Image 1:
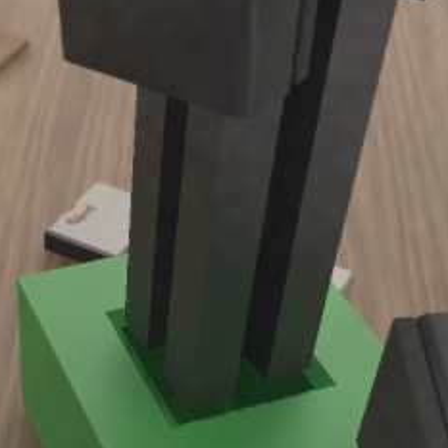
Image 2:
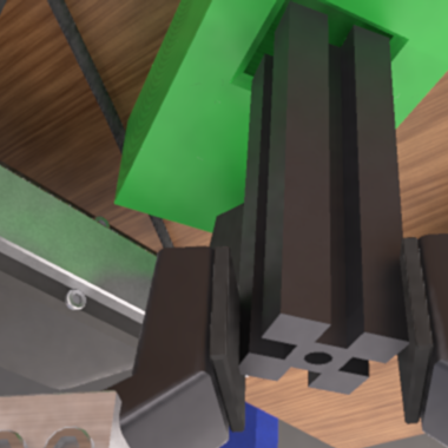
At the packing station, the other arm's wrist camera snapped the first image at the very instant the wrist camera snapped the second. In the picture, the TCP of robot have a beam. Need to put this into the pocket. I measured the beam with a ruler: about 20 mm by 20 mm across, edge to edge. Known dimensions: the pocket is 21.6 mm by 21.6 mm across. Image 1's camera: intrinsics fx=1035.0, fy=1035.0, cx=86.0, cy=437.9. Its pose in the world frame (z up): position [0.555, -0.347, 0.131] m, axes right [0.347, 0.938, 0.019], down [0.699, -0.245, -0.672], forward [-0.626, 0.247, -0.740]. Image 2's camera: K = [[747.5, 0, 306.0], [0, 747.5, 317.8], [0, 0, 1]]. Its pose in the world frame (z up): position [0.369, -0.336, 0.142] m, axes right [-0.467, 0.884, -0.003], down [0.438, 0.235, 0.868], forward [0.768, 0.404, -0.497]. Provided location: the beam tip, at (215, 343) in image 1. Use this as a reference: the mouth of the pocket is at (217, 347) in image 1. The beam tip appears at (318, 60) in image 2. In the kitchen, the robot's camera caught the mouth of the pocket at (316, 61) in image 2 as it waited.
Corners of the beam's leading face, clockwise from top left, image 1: (124, 320), (239, 285), (310, 367), (188, 408)
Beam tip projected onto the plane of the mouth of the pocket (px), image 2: (318, 59)
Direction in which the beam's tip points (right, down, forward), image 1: [-0.01, 0.67, 0.74]
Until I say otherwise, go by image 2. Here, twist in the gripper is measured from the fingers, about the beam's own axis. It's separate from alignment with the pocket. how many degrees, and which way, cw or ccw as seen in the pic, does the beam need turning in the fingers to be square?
26° ccw
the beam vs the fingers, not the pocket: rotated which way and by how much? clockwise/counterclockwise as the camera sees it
clockwise, 26°
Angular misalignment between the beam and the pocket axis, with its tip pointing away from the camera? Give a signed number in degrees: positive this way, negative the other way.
0
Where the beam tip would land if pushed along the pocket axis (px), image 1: (215, 344)
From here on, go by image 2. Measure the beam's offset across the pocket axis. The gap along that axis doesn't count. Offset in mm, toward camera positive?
0.6 mm
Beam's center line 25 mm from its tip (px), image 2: (318, 158)
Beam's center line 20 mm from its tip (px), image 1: (231, 232)
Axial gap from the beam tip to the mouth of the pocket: 0.2 mm
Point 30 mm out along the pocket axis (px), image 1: (244, 171)
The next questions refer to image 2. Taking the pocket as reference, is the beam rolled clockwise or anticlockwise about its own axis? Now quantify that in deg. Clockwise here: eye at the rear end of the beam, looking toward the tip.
4 degrees anticlockwise
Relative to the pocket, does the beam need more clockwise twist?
Yes.
